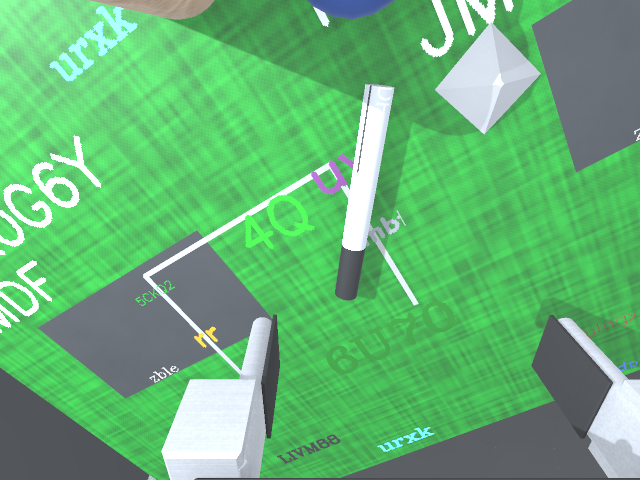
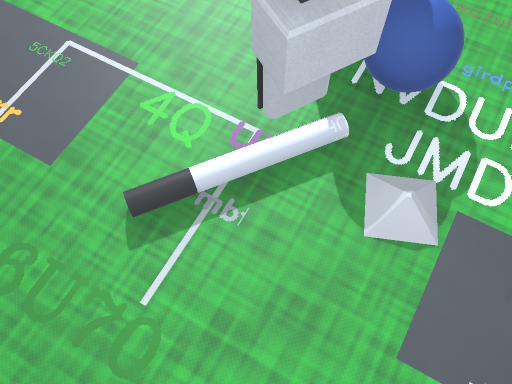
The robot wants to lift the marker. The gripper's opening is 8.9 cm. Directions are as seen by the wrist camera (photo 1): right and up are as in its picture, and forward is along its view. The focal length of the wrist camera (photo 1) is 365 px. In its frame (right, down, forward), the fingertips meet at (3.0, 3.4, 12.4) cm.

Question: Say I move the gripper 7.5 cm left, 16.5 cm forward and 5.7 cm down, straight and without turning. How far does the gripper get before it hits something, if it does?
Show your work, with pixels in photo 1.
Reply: Path of the gripper's tip: (409, 340) to (263, 355)
Height above the table: 13.1 cm to 1.0 cm
Nothing is in the way.
Answer: All the way
